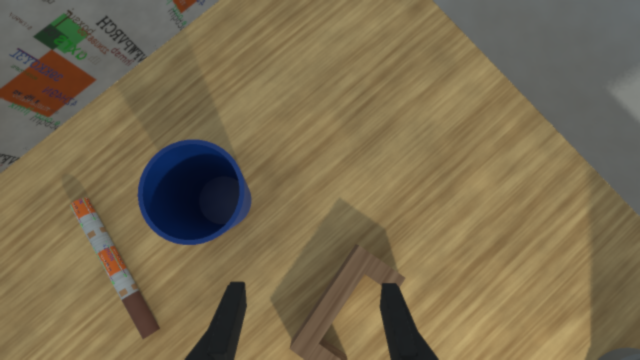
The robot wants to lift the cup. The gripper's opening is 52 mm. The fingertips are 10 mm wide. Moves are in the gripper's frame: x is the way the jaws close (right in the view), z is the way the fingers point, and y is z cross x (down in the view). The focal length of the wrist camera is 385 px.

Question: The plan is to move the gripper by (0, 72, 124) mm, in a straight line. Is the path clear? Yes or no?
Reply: Yes

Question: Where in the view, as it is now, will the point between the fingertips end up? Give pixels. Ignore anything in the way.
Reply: (313, 260)

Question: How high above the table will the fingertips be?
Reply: 75 mm

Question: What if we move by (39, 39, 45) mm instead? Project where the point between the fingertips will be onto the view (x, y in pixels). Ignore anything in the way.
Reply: (386, 297)

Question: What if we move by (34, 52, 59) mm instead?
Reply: (372, 298)
